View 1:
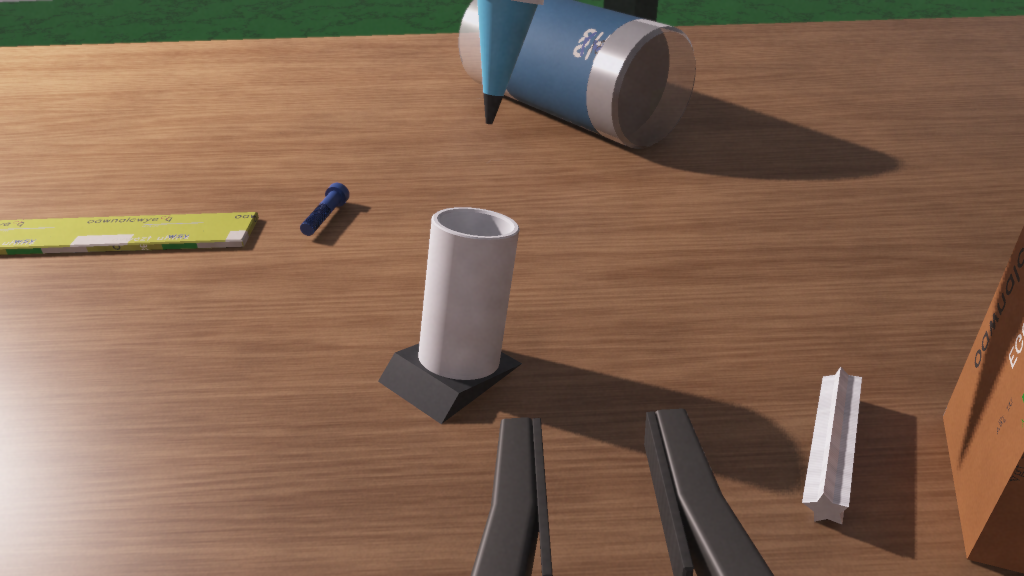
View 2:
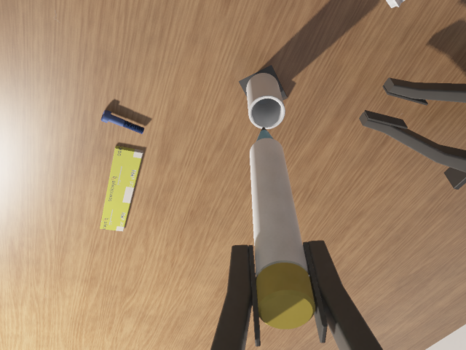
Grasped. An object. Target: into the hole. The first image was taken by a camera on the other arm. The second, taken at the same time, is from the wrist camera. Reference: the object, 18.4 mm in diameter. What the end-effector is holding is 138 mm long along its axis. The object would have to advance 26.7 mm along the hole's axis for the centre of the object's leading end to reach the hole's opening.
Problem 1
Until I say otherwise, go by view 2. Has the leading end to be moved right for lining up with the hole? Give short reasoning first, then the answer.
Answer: Leading end at (263, 128), hole at (266, 112)
Gap along the axis ≈ 26.7 mm
Pushed straight in, it lands at (260, 110)
Its miss has a component of 5.7 px left
Scale that way ≈ 1.5 px/mm
Offset = 5.7 / 1.5 = 3.8 mm
So: Yes
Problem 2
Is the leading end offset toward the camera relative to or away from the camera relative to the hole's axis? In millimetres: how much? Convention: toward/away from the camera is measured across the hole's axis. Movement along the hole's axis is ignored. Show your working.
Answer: View 2: leading end at (263, 128), hole at (266, 112)
View 1: leading end at (489, 123), hole at (475, 221)
Let g be the gap along the axis, d the offset away from view 2's camera, and s the offset to the right in view 2
s ≈ -3.8 mm
In view 2 it looks 8.8 mm out along the axis: 0.42 g + 0.91 d + 0.02 s = 8.8
In view 1 it looks 26.7 mm out along the axis: 0.94 g - 0.18 d - 0.28 s = 26.7
Solving: g = 26.8 mm, d = -2.6 mm
So: 2.6 mm toward
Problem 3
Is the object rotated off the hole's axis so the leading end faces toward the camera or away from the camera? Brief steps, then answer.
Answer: Leading end at (263, 128)
50 mm back along its center line: (268, 170)
If it were straight, that would be at (270, 172)
The difference has a component of 2.9 px toward the camera
At about 1.65 px/mm, that's 2.9 / 1.65 = 1.8 mm
Its back end leans asin(1.8 / 50) = 2° that way, so its leading end points away from the camera
So: Away
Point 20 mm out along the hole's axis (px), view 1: (484, 152)
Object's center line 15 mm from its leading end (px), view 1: (497, 67)
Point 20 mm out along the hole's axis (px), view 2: (269, 126)
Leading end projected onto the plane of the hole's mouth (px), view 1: (477, 216)
